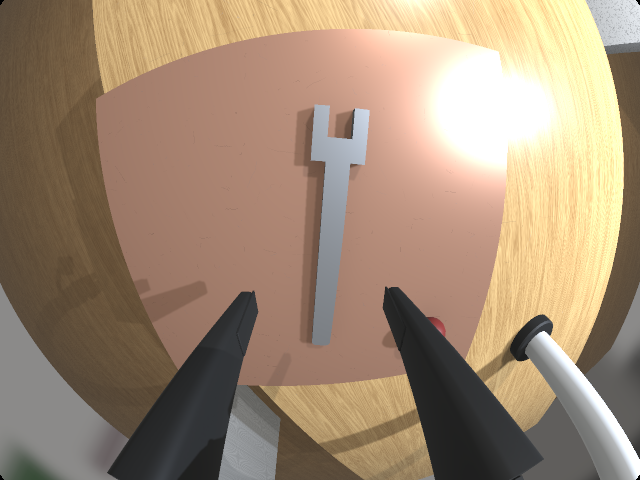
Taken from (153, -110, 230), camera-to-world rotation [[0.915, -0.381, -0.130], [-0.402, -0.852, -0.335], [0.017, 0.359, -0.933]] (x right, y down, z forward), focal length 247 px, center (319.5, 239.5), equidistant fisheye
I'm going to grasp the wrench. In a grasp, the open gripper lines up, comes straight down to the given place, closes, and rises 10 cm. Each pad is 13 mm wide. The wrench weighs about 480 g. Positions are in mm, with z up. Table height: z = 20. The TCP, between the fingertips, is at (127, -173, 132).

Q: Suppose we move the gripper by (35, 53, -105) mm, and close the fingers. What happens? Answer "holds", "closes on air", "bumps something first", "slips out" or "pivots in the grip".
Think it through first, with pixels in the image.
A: Open fingertips: (293, 157) and (369, 156)
Their height above the table: 8 mm
Way in: clear.
The fingers overlap it by 4 mm from their tips.
Width at the pads: 43 mm
Once gripped, the pads press on it head-on.
Weight: about 480 g
Center of mass: (331, 233), 66 mm horizontally from the middle of where it's gripped
That's more twist than the pads can resist.
Answer: pivots in the grip

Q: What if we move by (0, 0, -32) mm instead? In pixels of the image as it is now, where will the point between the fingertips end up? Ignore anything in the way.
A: (319, 269)

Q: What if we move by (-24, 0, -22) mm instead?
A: (281, 292)

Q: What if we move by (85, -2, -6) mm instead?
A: (472, 232)

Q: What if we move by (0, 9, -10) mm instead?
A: (312, 275)
